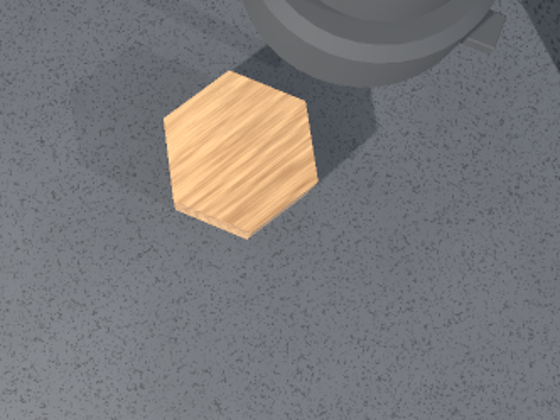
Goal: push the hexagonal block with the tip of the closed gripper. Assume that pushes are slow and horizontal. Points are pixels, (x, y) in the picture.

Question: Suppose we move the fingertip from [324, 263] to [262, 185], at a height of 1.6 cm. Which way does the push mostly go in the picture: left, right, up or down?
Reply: up

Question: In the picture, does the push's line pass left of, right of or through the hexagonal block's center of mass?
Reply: Through it

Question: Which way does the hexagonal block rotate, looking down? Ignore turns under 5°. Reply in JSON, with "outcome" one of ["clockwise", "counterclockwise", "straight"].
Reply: {"outcome": "straight"}
